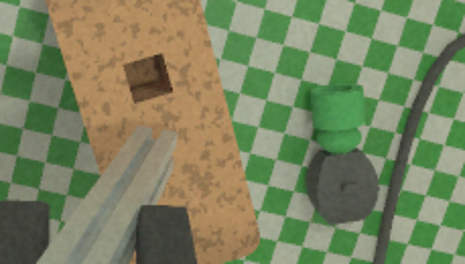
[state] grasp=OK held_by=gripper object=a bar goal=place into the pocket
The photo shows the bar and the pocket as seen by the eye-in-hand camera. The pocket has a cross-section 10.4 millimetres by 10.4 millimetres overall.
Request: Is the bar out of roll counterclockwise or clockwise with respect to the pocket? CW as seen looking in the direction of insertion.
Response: Clockwise
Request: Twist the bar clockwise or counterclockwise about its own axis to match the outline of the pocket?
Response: Counterclockwise
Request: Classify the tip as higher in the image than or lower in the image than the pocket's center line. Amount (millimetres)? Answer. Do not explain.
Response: Lower, 16.2 mm
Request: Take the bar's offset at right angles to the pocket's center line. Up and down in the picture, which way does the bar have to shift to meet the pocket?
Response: Up
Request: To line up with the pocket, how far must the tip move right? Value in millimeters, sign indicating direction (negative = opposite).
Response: -1.2
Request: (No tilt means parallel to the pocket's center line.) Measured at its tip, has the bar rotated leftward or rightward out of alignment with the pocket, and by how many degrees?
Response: Rightward, 17°
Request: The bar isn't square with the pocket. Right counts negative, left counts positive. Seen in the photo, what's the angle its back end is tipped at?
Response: 17°
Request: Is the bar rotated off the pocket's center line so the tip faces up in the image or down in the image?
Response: Up
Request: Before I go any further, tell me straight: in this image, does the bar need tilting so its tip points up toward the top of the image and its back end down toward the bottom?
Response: No
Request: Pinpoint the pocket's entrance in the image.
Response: (148, 78)
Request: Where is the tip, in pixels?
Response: (155, 147)
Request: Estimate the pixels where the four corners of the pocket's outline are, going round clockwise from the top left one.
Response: (122, 64), (162, 52), (173, 92), (134, 103)
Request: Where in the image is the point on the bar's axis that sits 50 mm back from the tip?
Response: (103, 236)
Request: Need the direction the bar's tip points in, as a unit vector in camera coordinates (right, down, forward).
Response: [0.19, -0.30, 0.93]
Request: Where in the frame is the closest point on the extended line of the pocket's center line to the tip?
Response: (151, 83)
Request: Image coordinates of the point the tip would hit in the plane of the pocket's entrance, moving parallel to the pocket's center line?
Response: (152, 140)
